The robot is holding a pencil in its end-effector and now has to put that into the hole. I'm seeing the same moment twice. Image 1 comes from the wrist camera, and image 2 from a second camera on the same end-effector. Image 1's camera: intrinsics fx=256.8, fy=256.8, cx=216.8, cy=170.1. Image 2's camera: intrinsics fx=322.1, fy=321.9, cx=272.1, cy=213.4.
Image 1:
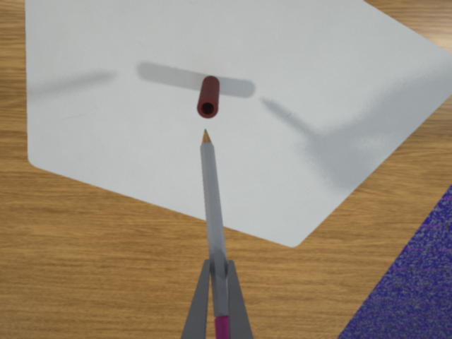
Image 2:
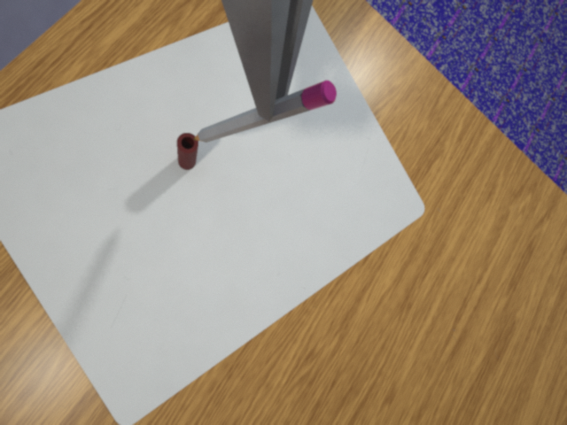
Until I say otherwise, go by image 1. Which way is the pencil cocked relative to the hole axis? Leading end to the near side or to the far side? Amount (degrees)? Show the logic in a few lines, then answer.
If it were straight, the pencil would be seen about 28° from end-on
It's seen about 50° from end-on
Its tail end leans 50 - 28 = 22° to the far side, so its leading end points to the near side
Answer: 22 degrees to the near side
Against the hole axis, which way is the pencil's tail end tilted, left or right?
Right
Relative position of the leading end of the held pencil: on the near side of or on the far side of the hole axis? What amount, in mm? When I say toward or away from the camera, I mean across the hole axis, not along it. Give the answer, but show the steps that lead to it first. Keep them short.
Image 1: leading end at (205, 129), hole at (207, 108)
Image 2: leading end at (194, 139), hole at (187, 142)
Let g be the gap along the axis, d the offset away from image 1's camera, and s the offset to the right in image 1
s ≈ 0.4 mm
In image 1 it looks 13.8 mm out along the axis: 0.4 g + 0.92 d = 13.8
In image 2 it looks 3.1 mm out along the axis: 0.31 g - 0.65 d + 0.7 s = 3.1
Solving: g = 21.2 mm, d = 5.8 mm
Answer: 5.8 mm to the far side
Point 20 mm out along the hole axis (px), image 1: (205, 120)
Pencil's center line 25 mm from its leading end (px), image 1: (208, 159)
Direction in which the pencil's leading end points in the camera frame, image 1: [-0.10, -0.86, 0.50]
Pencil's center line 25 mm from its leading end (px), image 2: (211, 133)
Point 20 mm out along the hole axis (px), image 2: (188, 133)
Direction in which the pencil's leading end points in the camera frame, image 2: [-0.62, -0.03, 0.79]
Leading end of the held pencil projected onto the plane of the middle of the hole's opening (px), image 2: (193, 148)
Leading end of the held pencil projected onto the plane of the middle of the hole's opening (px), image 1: (207, 115)
